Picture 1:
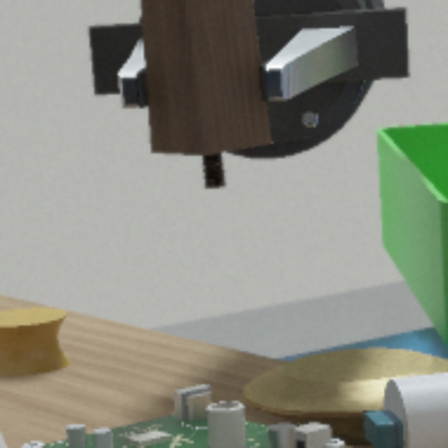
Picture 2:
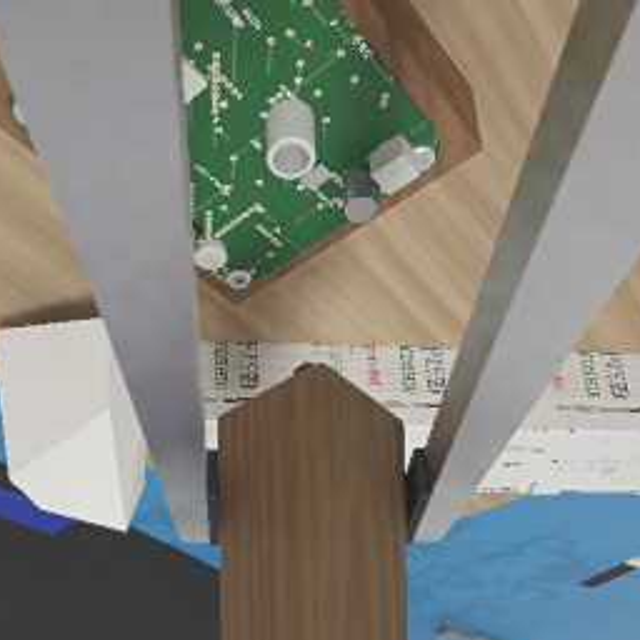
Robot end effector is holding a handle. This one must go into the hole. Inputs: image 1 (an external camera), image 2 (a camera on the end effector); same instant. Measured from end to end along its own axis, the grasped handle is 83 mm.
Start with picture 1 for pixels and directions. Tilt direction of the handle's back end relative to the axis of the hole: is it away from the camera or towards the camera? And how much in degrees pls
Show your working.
If it were straight, the handle would be seen about 82° from end-on
It's seen about 83° from end-on
Its back end leans 83 - 82 = 1° away from the camera, so its leading end points towards the camera
Final answer: away, 1°
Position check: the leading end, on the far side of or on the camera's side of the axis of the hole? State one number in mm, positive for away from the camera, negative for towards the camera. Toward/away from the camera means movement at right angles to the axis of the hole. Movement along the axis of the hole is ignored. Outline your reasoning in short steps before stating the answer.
Picture 1: leading end at (215, 187), hole at (224, 405)
Picture 2: leading end at (310, 372), hole at (291, 159)
Let g be the gap along the axis, d the offset away from picture 1's camera, and s the offset to the right in picture 1
s ≈ 1.9 mm
In picture 1 it looks 56.7 mm out along the axis: 0.97 g + 0.23 d = 56.7
In picture 2 it looks 33.3 mm out along the axis: 0.66 g - 0.75 d - 0.03 s = 33.3
Solving: g = 57.1 mm, d = 5.8 mm
Final answer: 5.8
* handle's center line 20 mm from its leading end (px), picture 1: (207, 109)
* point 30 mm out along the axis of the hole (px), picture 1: (216, 294)
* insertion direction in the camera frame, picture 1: [0.06, 0.95, 0.32]
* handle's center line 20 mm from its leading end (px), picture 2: (311, 472)
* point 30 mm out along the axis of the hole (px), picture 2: (296, 274)
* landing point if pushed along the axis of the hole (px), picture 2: (298, 136)
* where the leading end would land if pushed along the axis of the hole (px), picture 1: (231, 400)
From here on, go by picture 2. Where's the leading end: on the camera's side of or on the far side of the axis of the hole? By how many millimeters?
camera's side, 5.4 mm
